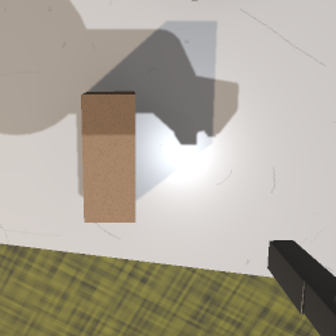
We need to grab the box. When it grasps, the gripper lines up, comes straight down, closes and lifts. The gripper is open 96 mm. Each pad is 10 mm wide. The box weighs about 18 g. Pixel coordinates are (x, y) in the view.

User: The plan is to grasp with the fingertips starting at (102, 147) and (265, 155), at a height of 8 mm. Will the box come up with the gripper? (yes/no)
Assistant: no
